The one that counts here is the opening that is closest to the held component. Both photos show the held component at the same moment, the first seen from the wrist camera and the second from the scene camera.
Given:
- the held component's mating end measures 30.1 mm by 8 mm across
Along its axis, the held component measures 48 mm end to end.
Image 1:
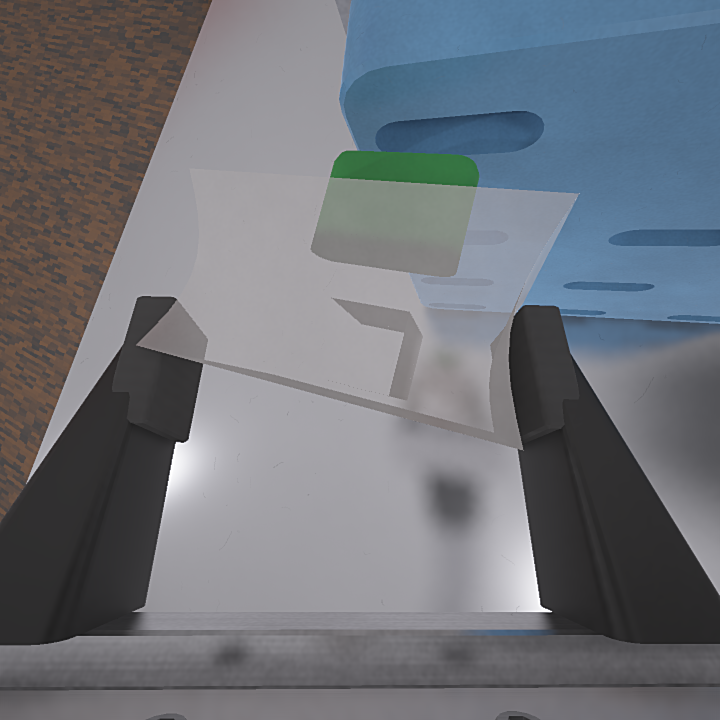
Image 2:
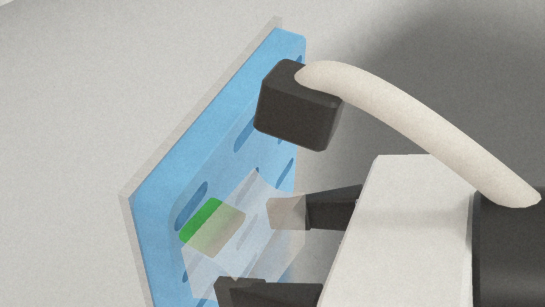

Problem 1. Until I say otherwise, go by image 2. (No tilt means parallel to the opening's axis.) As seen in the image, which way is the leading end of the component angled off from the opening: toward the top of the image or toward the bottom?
top
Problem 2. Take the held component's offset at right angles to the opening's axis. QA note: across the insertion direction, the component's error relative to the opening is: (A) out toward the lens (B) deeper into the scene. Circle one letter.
A
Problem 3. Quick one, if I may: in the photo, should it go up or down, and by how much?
Up, 5 mm
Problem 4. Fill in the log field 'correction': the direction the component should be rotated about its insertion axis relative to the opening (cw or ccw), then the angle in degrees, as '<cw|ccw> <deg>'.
cw 2
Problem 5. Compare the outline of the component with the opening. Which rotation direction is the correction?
Clockwise
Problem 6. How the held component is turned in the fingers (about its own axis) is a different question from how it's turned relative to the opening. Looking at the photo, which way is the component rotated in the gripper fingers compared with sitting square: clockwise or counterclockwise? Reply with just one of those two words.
counterclockwise
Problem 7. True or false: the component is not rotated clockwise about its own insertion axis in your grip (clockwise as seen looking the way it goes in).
True
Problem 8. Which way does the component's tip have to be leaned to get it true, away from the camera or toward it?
Toward
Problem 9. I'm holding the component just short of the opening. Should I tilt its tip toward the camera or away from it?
Toward the camera.
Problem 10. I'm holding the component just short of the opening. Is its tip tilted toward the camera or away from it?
Away from the camera.
